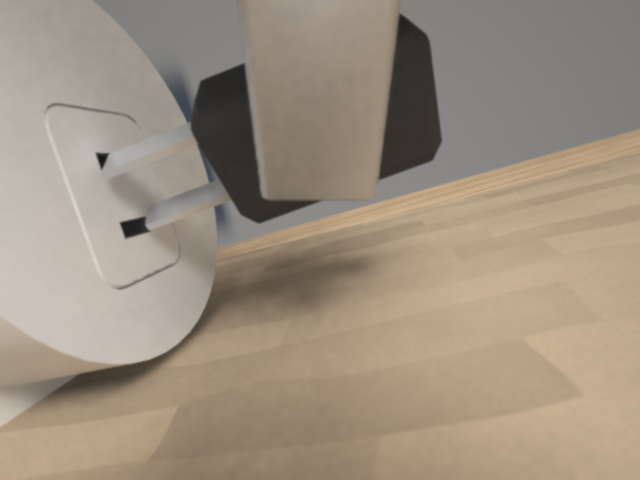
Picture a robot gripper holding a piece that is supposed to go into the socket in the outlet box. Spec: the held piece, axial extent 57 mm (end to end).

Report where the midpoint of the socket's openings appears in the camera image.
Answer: x=124, y=194

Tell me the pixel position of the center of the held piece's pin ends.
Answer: x=128, y=194

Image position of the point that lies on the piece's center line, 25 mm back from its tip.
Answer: x=251, y=147

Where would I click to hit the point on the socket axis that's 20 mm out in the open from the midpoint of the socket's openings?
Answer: x=219, y=165

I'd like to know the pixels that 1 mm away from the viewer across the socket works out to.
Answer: 3.4

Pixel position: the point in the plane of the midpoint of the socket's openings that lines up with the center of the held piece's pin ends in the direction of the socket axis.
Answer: x=124, y=195

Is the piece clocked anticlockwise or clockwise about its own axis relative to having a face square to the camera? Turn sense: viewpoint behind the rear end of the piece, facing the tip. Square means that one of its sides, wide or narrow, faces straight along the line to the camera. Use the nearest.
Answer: anticlockwise

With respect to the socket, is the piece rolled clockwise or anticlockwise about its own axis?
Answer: anticlockwise

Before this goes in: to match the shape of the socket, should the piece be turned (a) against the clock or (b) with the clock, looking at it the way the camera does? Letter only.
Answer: b

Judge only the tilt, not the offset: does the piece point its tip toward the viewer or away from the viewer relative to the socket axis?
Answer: toward

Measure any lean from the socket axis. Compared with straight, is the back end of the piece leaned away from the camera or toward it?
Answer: Away from the camera

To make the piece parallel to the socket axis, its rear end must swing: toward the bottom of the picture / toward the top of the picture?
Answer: down

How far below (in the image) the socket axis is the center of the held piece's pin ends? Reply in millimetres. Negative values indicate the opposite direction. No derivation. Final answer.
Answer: 0.1
